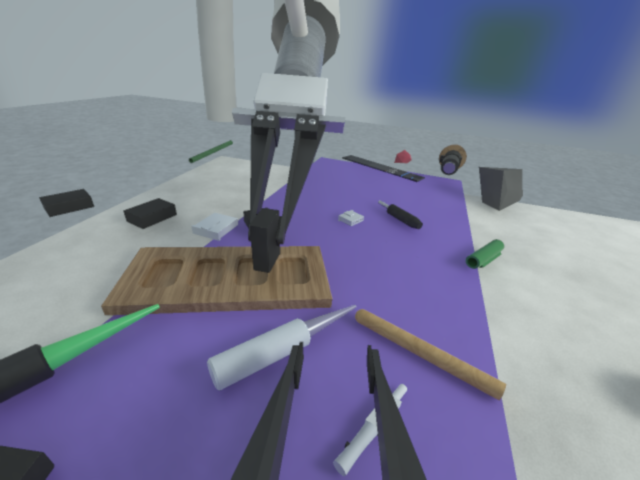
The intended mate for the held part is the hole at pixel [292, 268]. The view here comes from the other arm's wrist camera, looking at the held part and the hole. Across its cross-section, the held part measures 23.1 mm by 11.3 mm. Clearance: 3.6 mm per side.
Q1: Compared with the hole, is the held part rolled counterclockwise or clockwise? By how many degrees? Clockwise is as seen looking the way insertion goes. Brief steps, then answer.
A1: Across its lower end, its midline runs from (259, 259) to (275, 262)
Matched to the hole, that would run from (258, 261) to (275, 260)
So it's rolled about 19° clockwise
=> clockwise, 19 degrees

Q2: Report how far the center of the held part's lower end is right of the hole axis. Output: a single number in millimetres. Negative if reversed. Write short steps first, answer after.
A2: Lower end at (267, 261), hole at (292, 268)
Gap along the axis ≈ 5.5 mm
Pushed straight in, it lands at (267, 267)
Its miss has a component of 25.2 px left
Scale that way ≈ 1.5 px/mm
Offset = 25.2 / 1.5 = 16.8 mm
=> -16.8

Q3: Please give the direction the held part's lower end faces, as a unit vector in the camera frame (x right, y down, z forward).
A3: [-0.04, 0.83, 0.56]

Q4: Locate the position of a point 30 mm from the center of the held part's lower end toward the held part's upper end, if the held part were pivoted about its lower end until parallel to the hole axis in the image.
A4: (266, 220)
